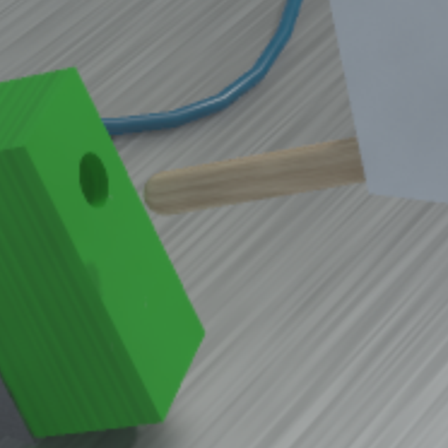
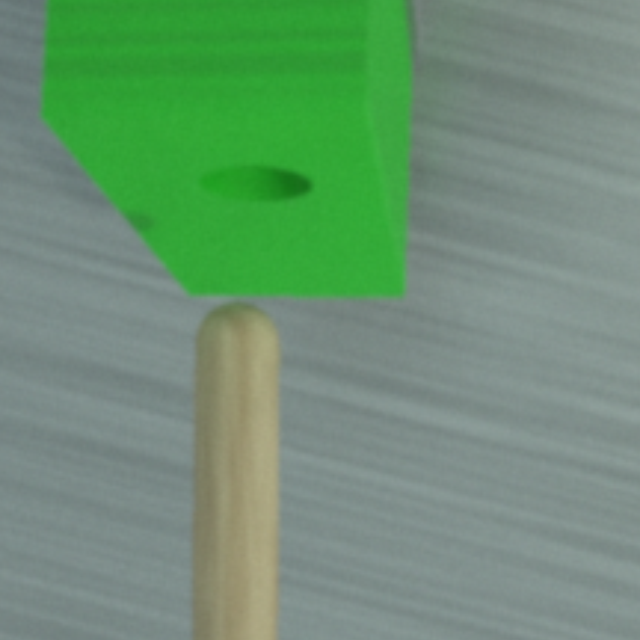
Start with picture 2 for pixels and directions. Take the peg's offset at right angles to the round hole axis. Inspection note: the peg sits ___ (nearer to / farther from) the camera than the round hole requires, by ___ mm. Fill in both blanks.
Farther from, 4.3 mm
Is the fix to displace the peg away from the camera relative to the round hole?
No
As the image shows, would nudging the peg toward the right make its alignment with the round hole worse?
No
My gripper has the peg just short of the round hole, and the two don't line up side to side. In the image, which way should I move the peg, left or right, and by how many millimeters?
Right, 1.2 mm
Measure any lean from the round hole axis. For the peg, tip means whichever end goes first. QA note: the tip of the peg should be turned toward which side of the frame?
Right
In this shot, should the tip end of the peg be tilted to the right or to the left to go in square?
It should be tilted to the right.
